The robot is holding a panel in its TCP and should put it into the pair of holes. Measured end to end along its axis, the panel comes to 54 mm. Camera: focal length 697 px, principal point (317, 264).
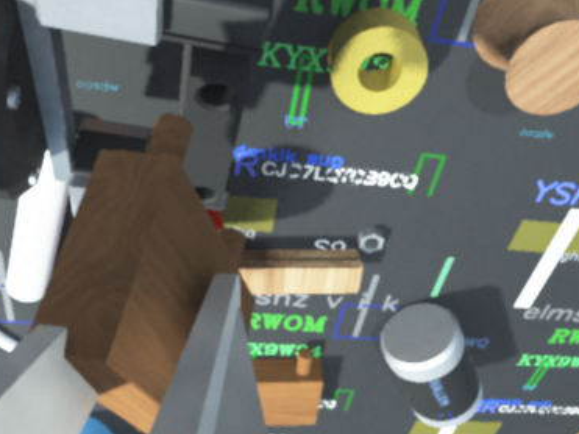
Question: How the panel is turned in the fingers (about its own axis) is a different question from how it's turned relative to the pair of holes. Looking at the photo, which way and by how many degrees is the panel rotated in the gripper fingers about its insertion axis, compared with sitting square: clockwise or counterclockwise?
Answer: counterclockwise, 11°
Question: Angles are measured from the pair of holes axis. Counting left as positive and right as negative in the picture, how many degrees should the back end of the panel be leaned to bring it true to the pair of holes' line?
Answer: -12°
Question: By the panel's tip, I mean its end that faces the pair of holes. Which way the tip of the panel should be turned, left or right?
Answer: It should be turned to the left.
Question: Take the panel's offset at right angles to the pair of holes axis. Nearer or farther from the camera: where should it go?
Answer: farther
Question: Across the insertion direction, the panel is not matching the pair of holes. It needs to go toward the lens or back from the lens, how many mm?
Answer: Back from the lens, 7.6 mm.
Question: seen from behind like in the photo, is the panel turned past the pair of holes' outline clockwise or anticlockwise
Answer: anticlockwise
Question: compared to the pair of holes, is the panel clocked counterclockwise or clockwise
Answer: counterclockwise
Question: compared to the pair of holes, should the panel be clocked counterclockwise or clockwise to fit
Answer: clockwise
